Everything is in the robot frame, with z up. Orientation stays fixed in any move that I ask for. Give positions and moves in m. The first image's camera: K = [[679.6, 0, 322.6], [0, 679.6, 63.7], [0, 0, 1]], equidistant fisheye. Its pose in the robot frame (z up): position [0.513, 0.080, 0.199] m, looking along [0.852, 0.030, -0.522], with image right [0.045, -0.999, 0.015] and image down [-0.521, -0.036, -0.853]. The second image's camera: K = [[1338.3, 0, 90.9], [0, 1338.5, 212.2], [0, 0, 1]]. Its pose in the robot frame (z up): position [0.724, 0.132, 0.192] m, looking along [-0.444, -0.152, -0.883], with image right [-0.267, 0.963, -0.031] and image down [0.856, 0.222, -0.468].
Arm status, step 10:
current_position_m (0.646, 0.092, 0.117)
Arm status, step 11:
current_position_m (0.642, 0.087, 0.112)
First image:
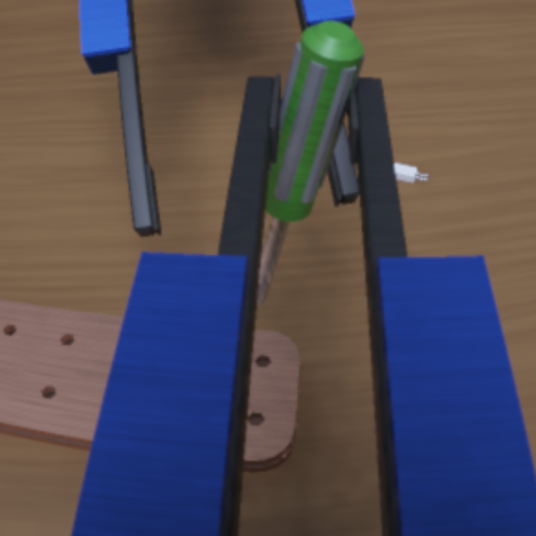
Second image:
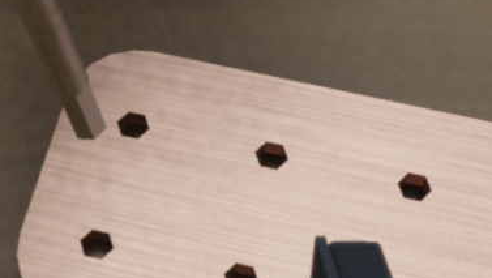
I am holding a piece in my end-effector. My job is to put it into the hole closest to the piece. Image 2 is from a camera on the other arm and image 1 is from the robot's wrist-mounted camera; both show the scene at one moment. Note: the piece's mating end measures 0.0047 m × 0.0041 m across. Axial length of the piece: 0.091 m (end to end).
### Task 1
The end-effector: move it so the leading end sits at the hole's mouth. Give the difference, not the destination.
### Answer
(0.000, 0.000, -0.034)

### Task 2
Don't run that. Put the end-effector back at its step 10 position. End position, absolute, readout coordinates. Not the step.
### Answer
(0.646, 0.092, 0.117)
